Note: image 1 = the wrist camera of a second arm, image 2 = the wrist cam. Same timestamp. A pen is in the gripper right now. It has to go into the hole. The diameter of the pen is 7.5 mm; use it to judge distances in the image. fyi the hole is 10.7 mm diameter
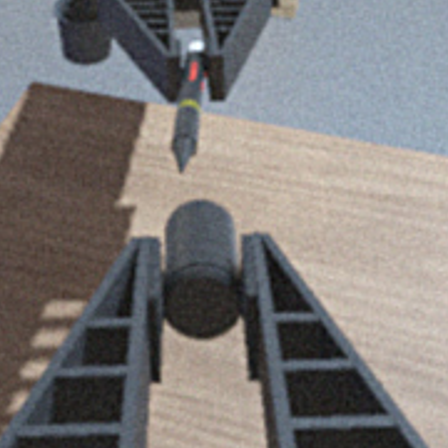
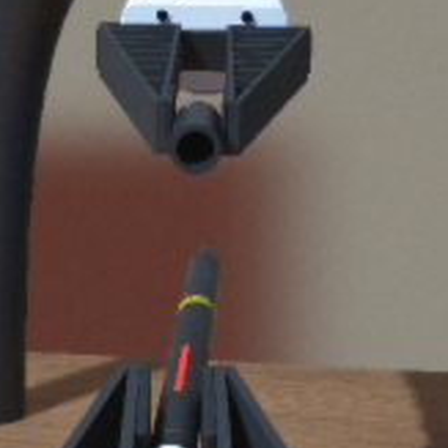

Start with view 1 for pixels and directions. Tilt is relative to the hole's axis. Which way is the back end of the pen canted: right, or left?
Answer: It's canted right.
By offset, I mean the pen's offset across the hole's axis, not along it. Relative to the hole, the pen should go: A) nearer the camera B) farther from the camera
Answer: A
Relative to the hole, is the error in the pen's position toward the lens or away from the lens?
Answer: Away from the lens
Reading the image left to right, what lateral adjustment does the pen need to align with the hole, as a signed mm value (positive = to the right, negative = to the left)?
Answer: +4.3 mm
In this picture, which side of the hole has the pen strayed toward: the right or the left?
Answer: It has strayed toward the left.
